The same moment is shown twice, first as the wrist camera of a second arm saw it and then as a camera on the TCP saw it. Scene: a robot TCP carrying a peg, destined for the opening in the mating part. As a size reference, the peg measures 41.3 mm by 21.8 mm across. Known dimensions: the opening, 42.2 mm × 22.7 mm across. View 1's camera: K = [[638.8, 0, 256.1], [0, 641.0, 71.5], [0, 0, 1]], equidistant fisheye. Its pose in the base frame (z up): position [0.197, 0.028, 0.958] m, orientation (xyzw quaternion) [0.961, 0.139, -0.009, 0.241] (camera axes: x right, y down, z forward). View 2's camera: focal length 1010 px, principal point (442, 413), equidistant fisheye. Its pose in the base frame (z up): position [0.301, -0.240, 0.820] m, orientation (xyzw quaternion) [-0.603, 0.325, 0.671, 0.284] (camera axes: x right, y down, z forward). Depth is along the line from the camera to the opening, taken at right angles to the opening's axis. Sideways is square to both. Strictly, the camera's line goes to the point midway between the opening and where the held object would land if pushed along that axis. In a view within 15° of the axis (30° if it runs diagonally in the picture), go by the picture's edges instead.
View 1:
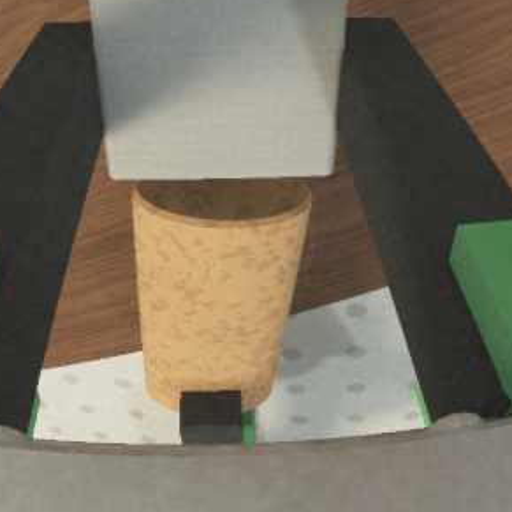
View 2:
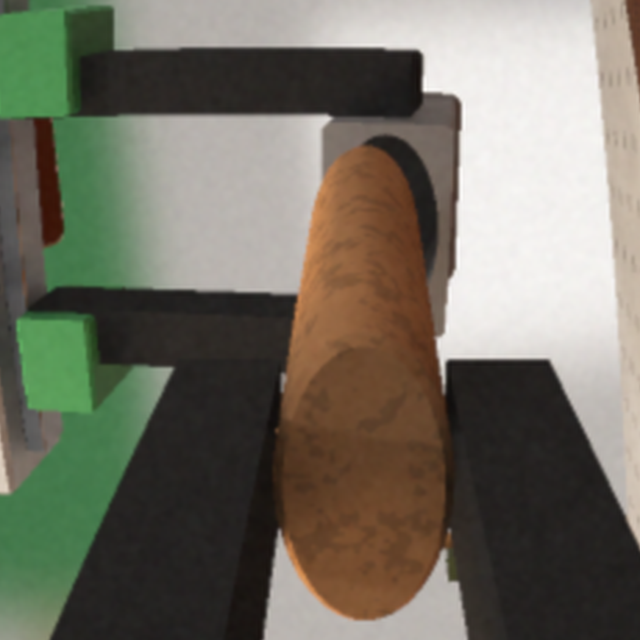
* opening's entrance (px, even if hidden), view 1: (220, 142)
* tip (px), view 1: (222, 190)
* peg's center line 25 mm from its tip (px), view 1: (217, 261)
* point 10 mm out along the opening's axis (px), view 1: (221, 178)
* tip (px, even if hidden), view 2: (364, 244)
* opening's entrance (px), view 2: (384, 233)
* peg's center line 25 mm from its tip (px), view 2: (363, 289)
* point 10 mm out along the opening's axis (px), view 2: (380, 245)
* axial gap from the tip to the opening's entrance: 10.9 mm
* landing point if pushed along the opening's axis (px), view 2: (369, 231)
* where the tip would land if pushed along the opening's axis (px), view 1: (222, 150)
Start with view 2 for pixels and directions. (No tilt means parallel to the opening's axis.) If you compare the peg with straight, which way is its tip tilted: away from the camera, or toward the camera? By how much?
Toward the camera, 2 degrees
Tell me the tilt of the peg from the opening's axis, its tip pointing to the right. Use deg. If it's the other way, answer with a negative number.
-7
